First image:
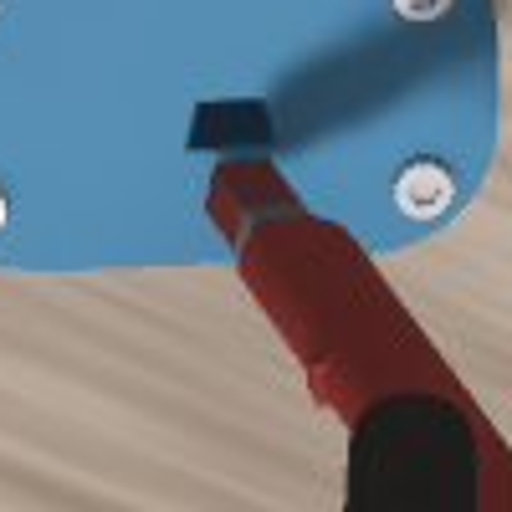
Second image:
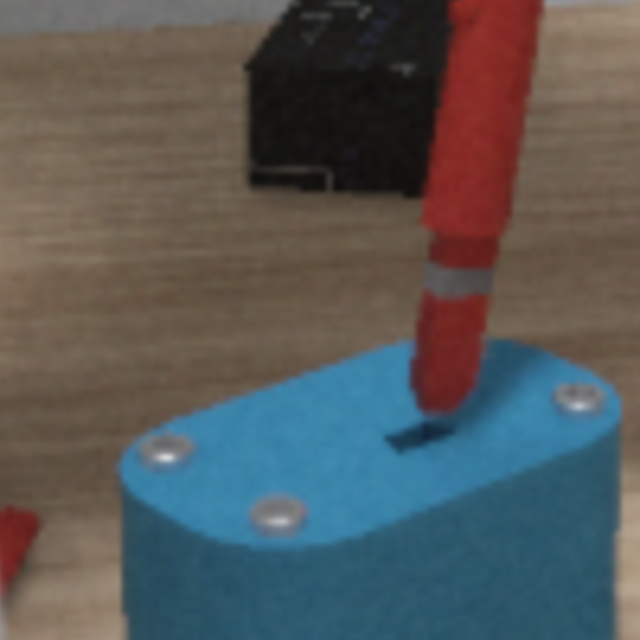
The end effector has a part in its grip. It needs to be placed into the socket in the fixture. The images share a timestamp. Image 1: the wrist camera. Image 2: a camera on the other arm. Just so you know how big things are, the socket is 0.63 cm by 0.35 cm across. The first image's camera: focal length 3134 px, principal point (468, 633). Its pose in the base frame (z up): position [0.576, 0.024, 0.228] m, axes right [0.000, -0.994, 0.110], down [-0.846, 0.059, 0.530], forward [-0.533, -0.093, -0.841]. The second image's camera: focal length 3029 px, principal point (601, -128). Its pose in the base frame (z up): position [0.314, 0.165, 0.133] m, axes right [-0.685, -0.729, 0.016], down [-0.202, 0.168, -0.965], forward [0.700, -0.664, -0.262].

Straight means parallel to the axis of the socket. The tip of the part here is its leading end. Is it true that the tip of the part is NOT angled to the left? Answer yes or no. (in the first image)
no
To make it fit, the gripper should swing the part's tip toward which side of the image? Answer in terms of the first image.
Right
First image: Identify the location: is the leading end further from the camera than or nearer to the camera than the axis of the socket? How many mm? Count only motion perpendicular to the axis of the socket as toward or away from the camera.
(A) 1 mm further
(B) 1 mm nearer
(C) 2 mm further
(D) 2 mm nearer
C
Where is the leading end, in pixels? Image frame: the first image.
(233, 170)
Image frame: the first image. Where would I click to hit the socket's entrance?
(230, 125)
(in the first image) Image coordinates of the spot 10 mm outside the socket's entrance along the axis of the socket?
(237, 183)
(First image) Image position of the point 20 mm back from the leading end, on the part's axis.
(317, 285)
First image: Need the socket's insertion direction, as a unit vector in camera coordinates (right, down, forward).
[-0.11, -0.53, 0.84]
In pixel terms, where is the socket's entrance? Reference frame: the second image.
(416, 434)
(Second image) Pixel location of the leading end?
(433, 410)
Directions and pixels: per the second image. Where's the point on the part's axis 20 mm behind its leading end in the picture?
(473, 170)
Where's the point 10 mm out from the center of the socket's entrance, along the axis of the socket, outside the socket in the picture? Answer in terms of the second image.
(416, 321)
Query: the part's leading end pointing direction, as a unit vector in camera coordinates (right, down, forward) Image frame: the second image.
[-0.17, 0.98, 0.09]
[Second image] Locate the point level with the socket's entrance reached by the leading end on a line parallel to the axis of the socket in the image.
(433, 443)
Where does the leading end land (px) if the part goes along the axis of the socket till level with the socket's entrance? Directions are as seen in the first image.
(231, 153)
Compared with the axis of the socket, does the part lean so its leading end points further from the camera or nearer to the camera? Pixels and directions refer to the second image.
Nearer
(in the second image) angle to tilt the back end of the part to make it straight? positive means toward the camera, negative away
+9.2°
